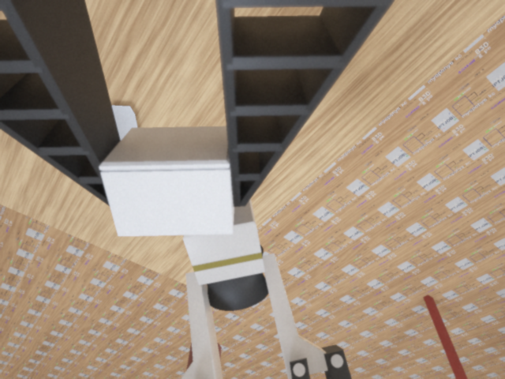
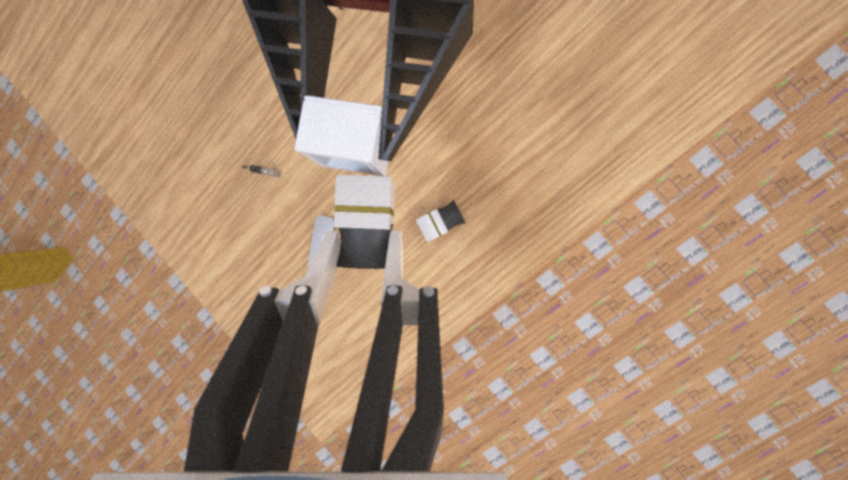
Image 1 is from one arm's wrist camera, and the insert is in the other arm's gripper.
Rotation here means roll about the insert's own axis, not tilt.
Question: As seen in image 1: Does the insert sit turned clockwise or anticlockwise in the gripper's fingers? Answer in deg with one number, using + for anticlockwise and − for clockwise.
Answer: 0
